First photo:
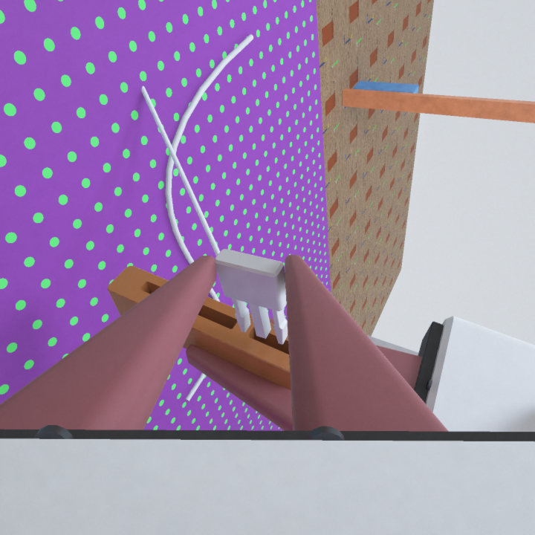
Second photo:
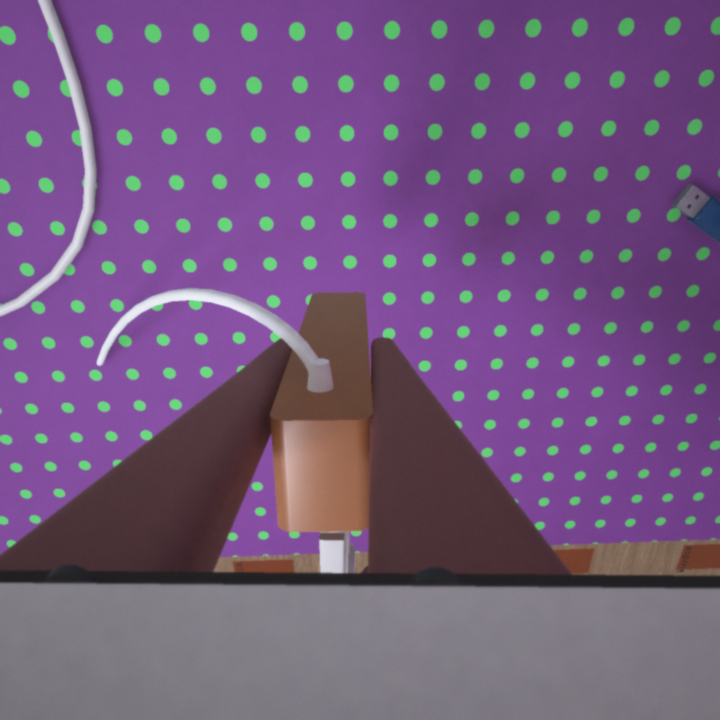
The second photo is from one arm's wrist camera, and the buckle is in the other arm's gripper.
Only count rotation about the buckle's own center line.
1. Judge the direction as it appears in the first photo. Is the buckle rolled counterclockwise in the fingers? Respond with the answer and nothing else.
no

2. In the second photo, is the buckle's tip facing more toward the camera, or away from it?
toward

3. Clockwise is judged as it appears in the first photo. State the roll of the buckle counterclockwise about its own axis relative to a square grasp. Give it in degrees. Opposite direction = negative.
-24.9

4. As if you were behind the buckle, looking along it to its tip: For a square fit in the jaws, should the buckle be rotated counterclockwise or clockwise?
counterclockwise

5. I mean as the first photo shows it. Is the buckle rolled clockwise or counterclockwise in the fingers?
clockwise
